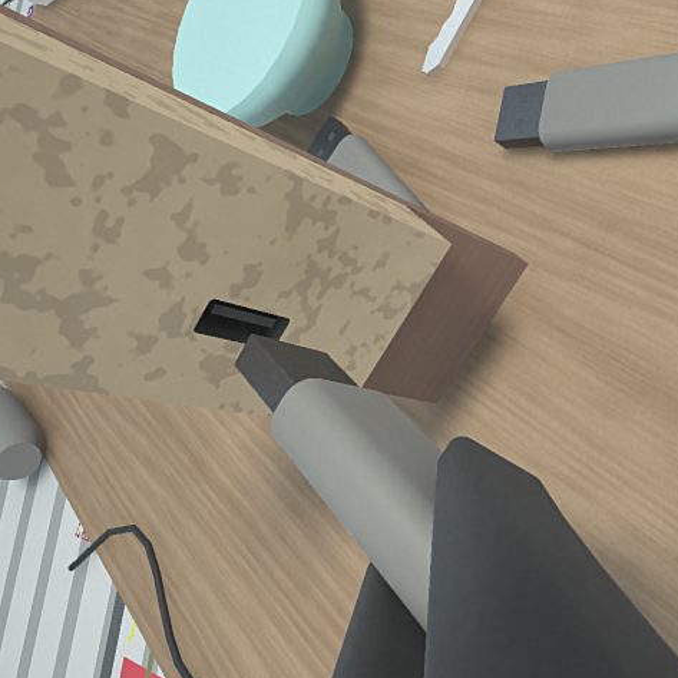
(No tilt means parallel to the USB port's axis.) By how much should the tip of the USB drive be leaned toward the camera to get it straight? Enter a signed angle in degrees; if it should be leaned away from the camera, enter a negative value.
2°
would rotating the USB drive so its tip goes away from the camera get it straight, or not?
no
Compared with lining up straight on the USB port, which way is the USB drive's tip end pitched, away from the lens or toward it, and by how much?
Away from the lens, 2°
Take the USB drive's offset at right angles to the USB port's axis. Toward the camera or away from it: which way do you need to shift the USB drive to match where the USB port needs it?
Away
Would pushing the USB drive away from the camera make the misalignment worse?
No
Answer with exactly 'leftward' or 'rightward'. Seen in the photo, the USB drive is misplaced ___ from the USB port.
rightward
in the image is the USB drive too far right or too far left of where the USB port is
too far right
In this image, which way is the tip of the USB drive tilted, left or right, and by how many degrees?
Left, 3 degrees
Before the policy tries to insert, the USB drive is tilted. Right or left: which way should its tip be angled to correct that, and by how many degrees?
Right, 3 degrees
